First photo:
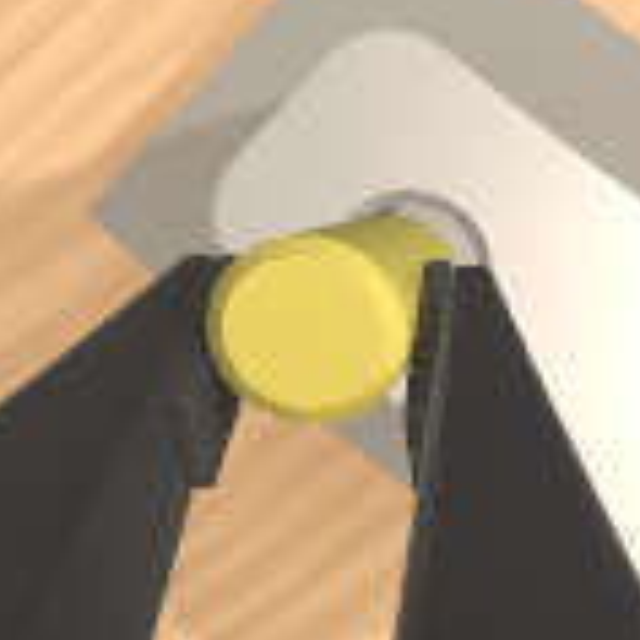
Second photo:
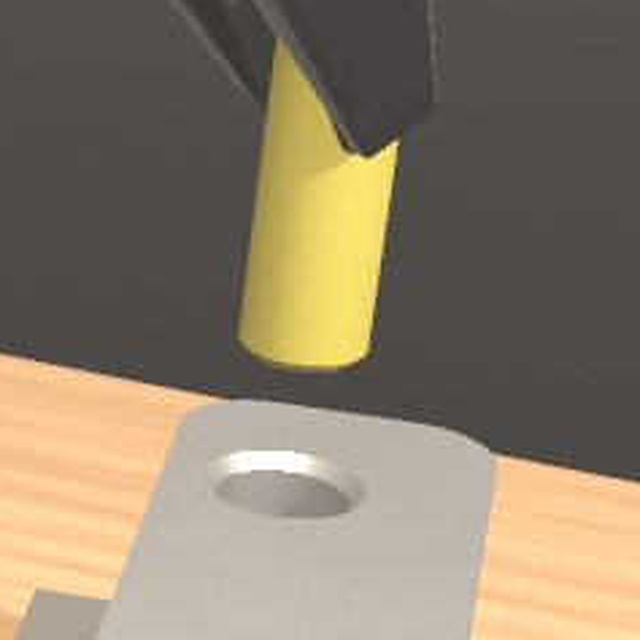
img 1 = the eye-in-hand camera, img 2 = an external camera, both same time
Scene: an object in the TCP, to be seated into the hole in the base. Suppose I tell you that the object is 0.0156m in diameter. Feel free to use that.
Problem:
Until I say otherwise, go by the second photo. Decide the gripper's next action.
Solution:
It's lined up and straight, so push it straight in.
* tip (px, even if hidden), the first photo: (390, 279)
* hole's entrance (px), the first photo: (409, 266)
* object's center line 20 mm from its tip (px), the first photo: (362, 296)
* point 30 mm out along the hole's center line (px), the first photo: (374, 288)
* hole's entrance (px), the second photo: (283, 484)
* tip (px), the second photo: (301, 352)
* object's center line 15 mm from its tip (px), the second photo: (316, 239)
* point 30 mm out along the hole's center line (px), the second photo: (314, 262)
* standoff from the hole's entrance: 18.0 mm
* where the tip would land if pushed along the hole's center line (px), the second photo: (283, 484)
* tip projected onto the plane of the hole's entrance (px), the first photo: (410, 267)
